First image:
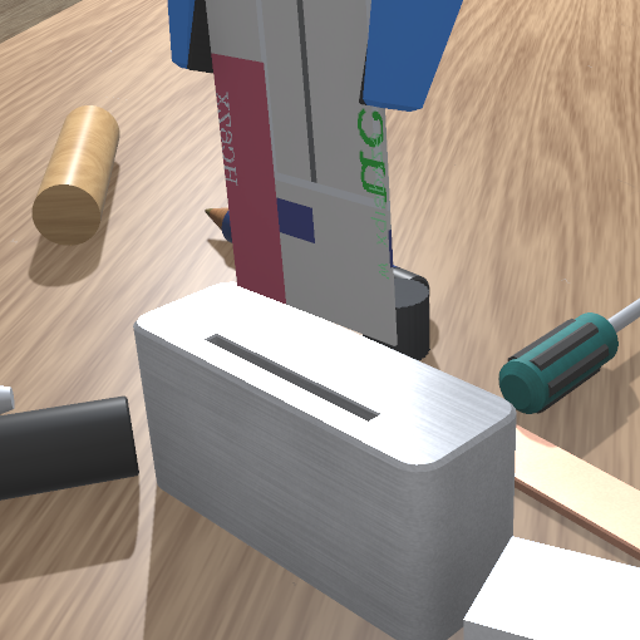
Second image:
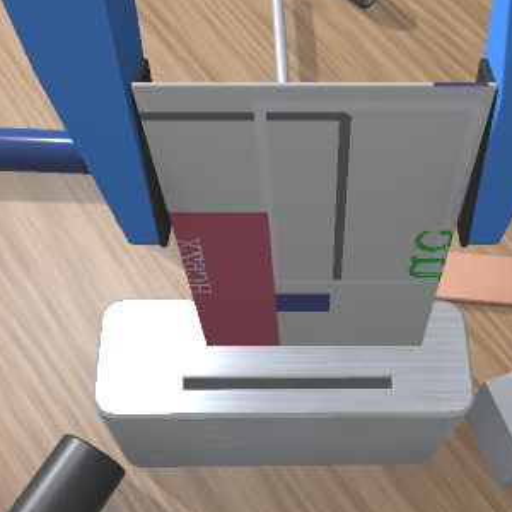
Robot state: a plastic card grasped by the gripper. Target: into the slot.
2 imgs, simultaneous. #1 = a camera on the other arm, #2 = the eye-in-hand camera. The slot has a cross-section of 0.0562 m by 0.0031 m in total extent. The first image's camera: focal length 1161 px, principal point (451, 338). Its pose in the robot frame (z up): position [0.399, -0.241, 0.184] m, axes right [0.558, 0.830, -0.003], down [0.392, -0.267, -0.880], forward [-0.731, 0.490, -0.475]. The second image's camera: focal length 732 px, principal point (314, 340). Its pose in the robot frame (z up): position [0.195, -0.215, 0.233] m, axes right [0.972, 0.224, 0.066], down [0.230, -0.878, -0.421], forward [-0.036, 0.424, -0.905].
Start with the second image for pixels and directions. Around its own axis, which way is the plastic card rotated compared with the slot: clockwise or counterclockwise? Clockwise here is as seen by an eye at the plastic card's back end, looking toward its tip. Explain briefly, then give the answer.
Across its tip, its midline runs from (212, 344) to (415, 344)
Matched to the slot, that would run from (212, 347) to (415, 341)
So it's rolled about 2° clockwise
So: clockwise
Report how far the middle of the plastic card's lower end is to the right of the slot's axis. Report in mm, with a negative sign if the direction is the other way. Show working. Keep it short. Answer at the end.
Tip at (314, 344), slot at (289, 382)
Gap along the axis ≈ 16.1 mm
Pushed straight in, it lands at (310, 369)
Its miss has a component of 18.7 px right
Scale that way ≈ 3.69 px/mm
Offset = 18.7 / 3.69 = 5.1 mm
So: 5.1
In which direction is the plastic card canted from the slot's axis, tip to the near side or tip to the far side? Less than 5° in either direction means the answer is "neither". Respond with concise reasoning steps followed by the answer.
If it were straight, the plastic card would be seen about 25° from end-on
It's seen about 27° from end-on
Its back end leans 27 - 25 = 2° to the far side, so its tip points to the near side
So: neither
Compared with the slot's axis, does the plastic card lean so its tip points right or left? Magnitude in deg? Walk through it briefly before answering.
Tip at (314, 344)
50 mm back along its center line: (314, 227)
If it were straight, that would be at (331, 235)
The difference has a component of 18.1 px left
At about 5.23 px/mm, that's 18.1 / 5.23 = 3.5 mm
Its back end leans asin(3.5 / 50) = 4° that way, so its tip points right
So: right, 4°
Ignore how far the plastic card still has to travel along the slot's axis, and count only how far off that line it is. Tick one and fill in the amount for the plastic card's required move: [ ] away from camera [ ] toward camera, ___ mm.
Toward camera, 4.7 mm
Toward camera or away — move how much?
4.7 mm toward the camera.
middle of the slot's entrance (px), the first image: (287, 374)
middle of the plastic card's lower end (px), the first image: (312, 314)
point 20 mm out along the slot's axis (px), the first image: (281, 297)
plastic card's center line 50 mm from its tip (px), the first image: (293, 92)
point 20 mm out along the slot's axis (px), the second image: (292, 352)
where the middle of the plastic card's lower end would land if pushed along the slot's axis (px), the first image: (316, 376)
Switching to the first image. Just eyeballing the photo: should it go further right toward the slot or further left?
It should go further left.
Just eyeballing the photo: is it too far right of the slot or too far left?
It's too far right.
